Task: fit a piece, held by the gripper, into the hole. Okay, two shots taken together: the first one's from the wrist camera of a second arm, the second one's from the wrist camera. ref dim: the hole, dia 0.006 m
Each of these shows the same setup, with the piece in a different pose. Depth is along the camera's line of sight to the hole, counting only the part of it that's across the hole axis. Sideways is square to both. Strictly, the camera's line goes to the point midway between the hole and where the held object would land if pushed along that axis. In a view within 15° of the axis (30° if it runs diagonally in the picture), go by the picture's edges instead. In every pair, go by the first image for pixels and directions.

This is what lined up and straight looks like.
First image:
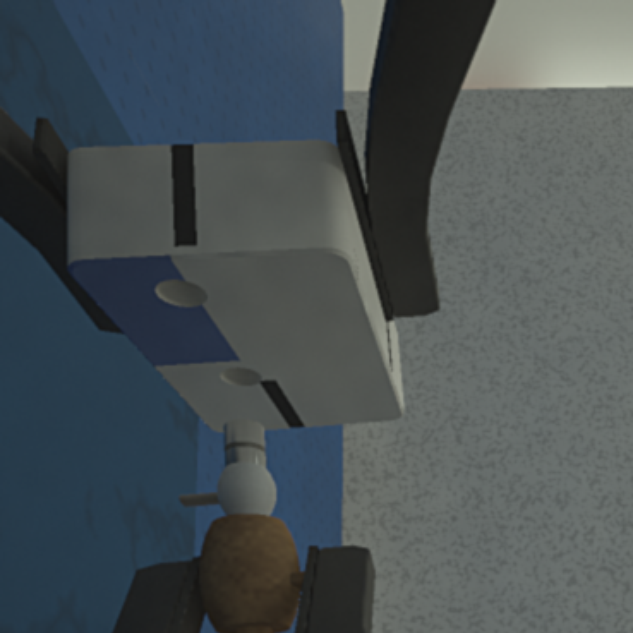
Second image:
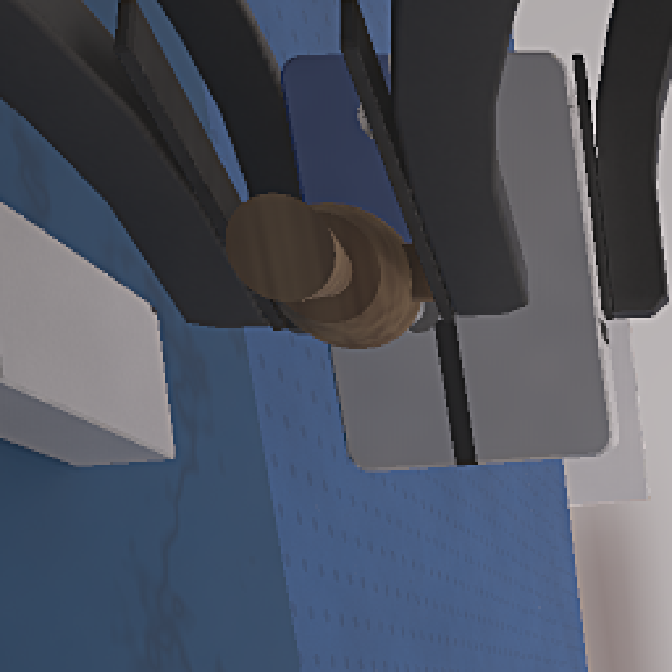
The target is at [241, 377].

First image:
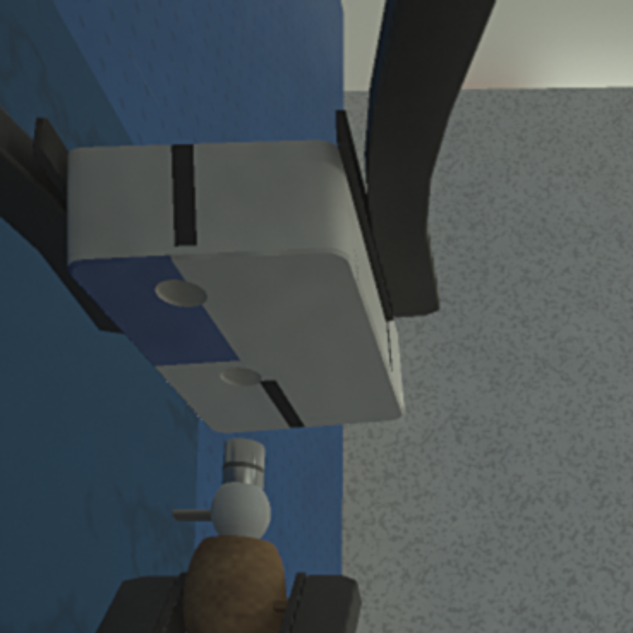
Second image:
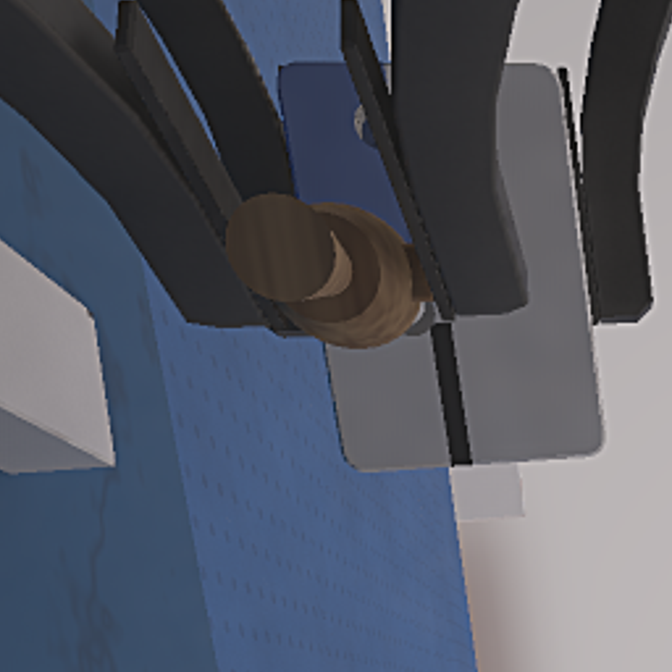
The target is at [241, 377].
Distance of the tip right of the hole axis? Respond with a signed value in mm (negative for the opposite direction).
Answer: 0.0
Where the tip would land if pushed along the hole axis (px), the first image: [241, 376]
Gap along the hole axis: 11.6 mm

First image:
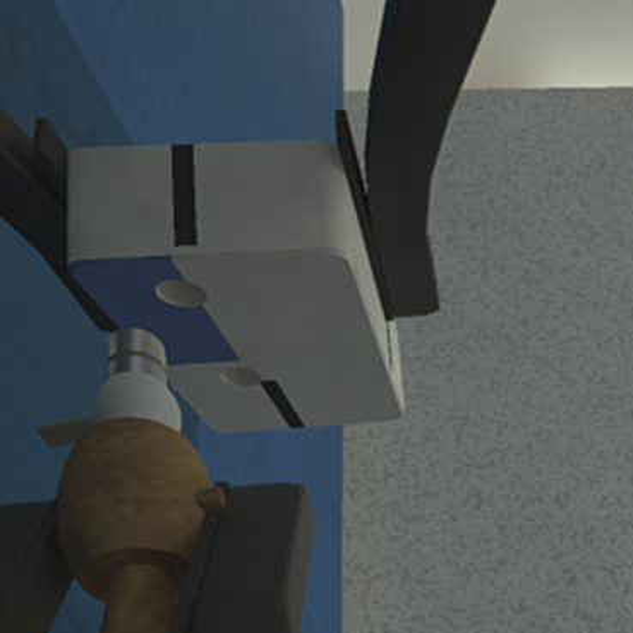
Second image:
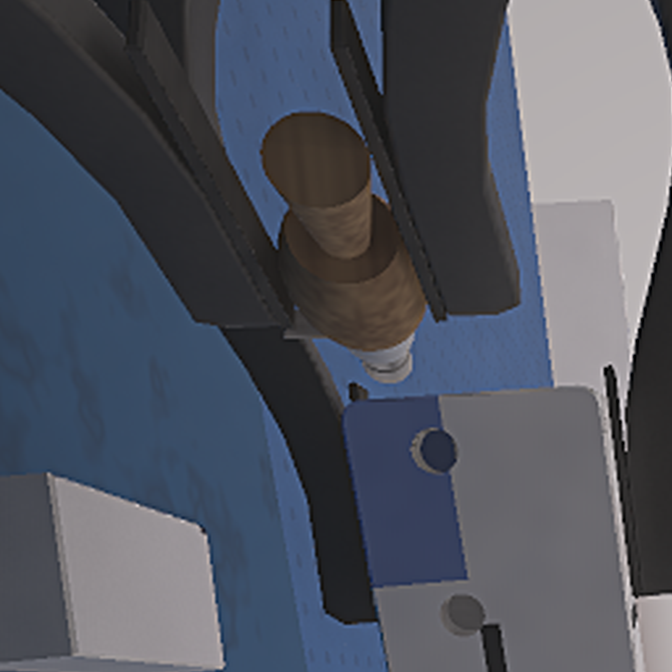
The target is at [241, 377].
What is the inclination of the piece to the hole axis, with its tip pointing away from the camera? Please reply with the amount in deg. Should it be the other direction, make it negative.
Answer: 20
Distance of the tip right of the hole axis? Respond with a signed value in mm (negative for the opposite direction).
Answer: -12.3
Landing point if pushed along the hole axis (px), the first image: [133, 239]
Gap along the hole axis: 13.9 mm
